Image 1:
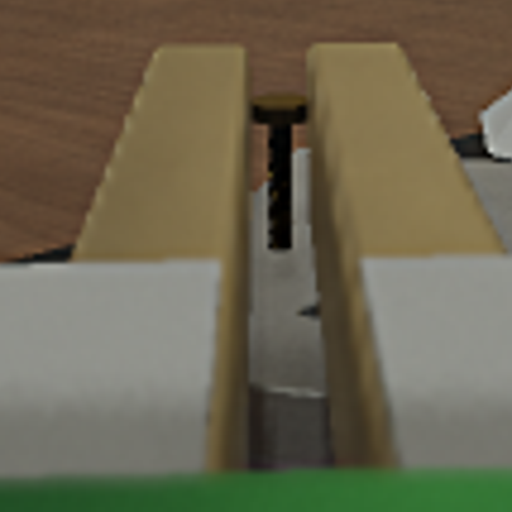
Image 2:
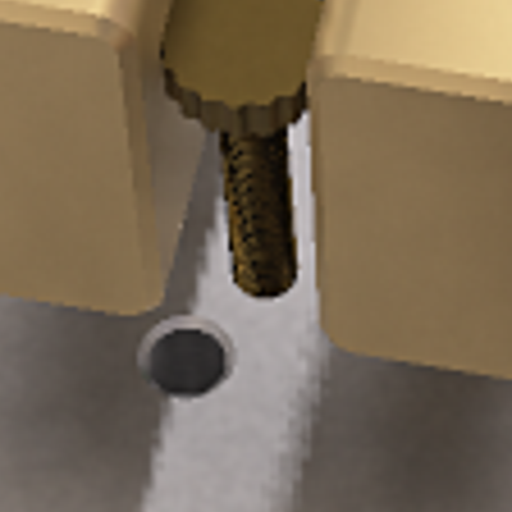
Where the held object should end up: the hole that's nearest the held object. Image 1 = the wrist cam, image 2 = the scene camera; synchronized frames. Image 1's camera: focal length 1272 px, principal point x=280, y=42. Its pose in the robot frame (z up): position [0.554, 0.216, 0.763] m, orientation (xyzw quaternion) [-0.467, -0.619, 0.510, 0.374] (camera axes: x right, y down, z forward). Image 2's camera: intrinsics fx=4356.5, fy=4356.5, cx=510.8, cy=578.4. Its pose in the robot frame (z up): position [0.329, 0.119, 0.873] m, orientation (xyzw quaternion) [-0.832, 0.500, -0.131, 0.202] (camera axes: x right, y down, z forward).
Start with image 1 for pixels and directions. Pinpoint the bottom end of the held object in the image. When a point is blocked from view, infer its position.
x=280, y=248

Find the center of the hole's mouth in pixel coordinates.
x=313, y=309

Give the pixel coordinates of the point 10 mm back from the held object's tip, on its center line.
x=280, y=168

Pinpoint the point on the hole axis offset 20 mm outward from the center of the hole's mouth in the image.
x=312, y=151

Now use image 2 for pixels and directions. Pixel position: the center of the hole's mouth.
x=186, y=357

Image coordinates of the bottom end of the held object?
x=265, y=272

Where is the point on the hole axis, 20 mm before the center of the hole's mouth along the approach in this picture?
x=162, y=112

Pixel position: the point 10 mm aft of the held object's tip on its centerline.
x=254, y=147

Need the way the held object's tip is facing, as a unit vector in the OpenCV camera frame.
[0.00, 0.47, 0.88]

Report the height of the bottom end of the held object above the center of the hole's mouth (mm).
8.1

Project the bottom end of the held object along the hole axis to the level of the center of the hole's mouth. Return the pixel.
x=271, y=366

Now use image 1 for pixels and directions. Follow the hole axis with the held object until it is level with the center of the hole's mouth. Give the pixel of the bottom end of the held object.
x=281, y=311

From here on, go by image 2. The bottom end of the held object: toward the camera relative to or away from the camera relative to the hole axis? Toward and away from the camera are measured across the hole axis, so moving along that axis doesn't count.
toward

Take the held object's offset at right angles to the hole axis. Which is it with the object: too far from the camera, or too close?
Too close to the camera, 0.8 mm.

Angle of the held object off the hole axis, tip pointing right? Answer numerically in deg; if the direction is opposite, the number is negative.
1

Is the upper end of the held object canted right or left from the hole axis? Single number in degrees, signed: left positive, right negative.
1

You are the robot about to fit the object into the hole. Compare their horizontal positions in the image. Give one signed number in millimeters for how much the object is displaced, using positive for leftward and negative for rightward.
-3.8 mm

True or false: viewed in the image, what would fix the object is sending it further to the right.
False
